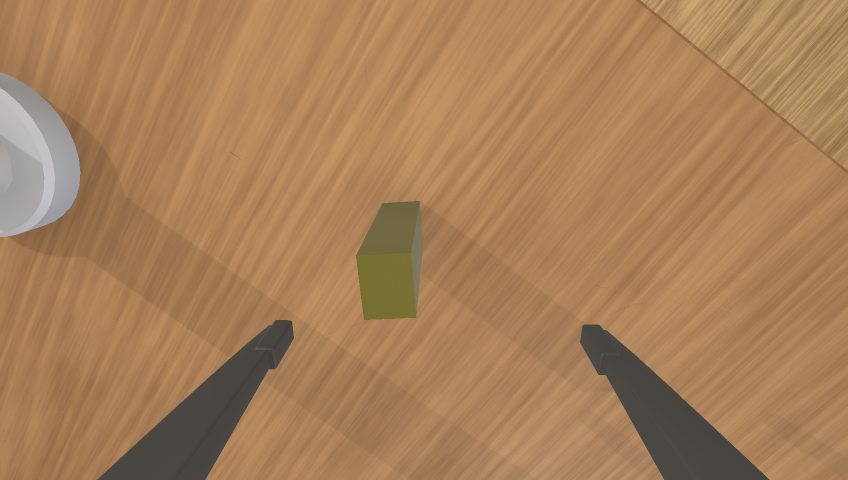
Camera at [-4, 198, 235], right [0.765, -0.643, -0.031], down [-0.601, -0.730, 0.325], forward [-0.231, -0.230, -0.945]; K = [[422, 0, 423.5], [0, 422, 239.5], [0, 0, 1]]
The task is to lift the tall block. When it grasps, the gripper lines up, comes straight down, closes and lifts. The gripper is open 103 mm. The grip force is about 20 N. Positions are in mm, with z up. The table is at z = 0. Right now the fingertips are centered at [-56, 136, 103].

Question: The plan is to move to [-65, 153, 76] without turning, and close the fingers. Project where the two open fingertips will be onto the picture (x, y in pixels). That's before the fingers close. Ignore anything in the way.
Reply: [269, 281] and [516, 284]

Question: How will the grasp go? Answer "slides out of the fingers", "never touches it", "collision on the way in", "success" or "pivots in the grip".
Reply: success

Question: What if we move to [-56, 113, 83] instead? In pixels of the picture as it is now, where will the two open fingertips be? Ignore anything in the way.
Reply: [348, 342] and [596, 346]

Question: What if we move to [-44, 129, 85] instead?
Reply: [340, 302] and [601, 305]

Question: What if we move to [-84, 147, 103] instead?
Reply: [219, 352] and [497, 357]

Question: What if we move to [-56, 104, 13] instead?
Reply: [382, 286] and [561, 288]

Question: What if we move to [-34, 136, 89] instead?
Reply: [343, 279] and [617, 283]

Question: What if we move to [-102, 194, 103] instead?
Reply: [86, 291] and [374, 294]

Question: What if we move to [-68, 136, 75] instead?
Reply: [294, 311] and [535, 314]
